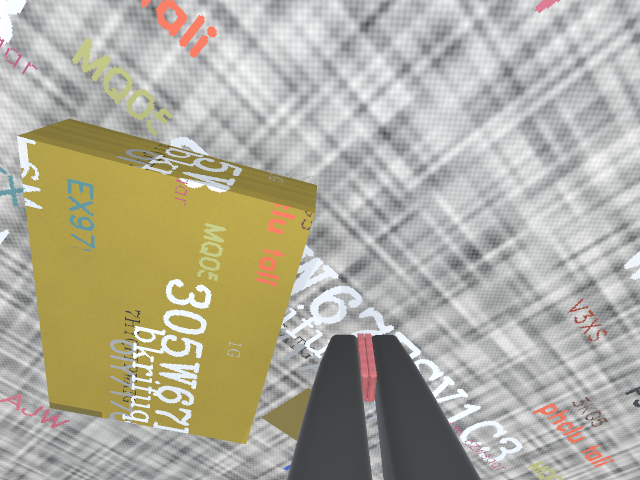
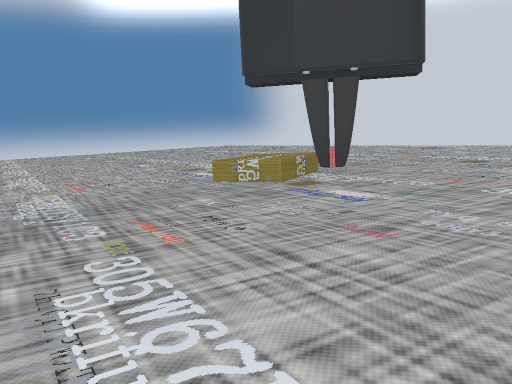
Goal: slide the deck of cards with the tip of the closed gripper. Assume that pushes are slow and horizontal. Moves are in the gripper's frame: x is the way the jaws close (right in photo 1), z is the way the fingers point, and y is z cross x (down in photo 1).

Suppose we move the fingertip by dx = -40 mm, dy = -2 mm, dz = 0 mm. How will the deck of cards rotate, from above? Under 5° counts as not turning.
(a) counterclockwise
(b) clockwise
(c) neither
b

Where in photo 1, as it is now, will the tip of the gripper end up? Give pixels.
(224, 339)

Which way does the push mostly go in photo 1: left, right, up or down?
left

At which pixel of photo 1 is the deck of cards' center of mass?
(171, 306)
